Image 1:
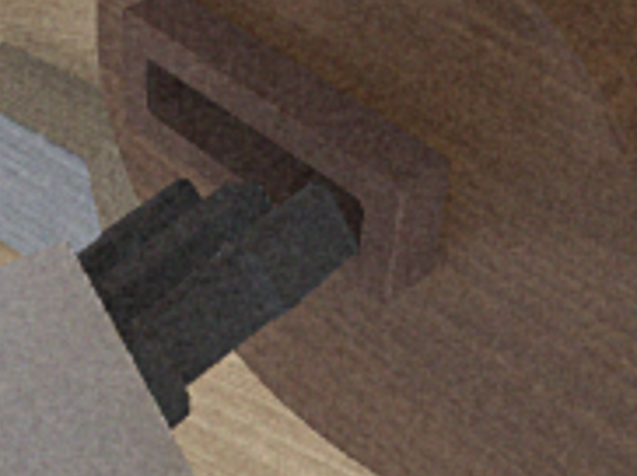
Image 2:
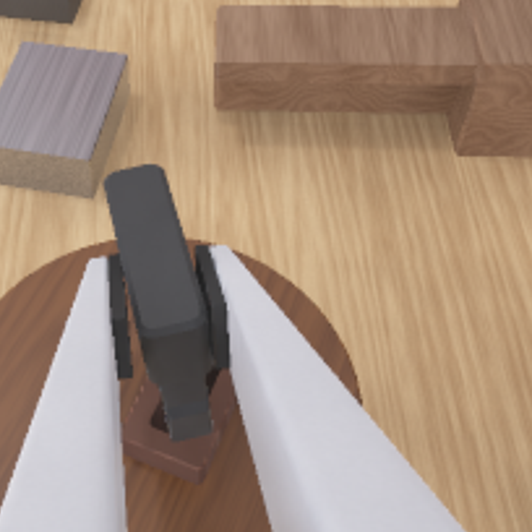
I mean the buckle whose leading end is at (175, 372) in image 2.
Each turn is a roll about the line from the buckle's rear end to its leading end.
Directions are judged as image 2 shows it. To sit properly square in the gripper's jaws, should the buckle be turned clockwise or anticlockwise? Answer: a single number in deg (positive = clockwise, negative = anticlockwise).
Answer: 6
